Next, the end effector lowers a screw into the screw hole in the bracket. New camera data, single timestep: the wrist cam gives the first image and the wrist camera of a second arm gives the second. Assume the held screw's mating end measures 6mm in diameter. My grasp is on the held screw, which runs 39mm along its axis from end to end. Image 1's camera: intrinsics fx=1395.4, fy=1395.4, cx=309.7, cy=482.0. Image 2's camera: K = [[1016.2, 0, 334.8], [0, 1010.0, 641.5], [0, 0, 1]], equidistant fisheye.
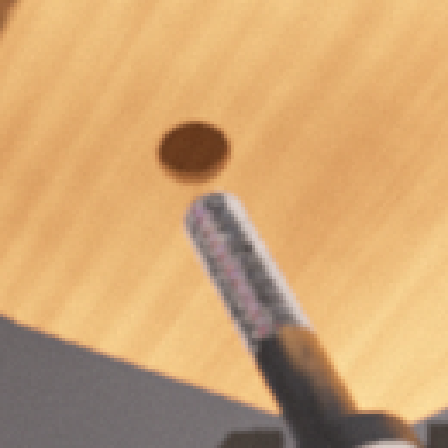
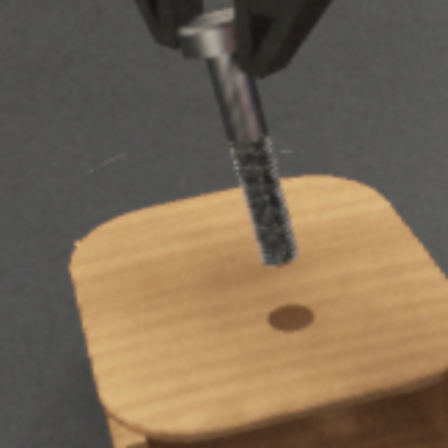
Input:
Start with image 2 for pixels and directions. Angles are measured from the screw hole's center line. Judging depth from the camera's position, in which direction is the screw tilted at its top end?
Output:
Away from the camera's position
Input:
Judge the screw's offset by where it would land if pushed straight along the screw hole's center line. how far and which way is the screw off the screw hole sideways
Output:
0.7 mm left
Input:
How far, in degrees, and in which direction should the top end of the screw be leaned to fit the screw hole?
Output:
8° to the right
